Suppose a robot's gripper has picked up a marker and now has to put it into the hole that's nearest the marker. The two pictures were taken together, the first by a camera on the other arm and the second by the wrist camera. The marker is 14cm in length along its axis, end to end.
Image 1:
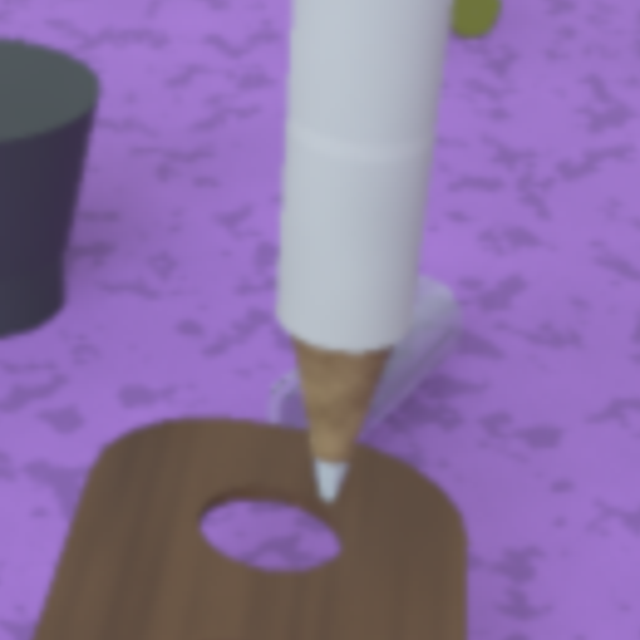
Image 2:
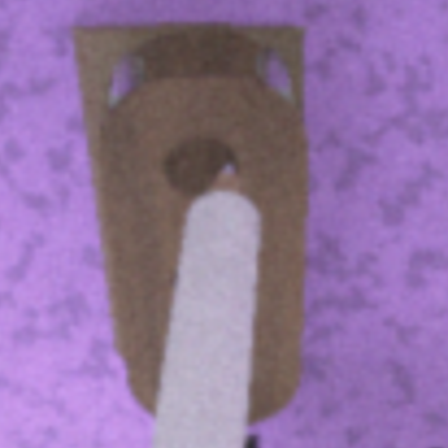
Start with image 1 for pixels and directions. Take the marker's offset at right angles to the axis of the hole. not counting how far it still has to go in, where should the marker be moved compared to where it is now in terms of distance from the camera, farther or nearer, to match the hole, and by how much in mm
nearer, 1.7 mm

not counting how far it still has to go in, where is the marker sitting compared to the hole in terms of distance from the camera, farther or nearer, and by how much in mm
farther, 1.7 mm

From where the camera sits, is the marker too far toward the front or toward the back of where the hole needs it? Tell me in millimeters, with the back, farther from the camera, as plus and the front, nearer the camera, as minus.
+1.7 mm

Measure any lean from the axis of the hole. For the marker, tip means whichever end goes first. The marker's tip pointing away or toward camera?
away

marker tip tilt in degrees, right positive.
5

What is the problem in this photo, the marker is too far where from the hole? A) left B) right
B
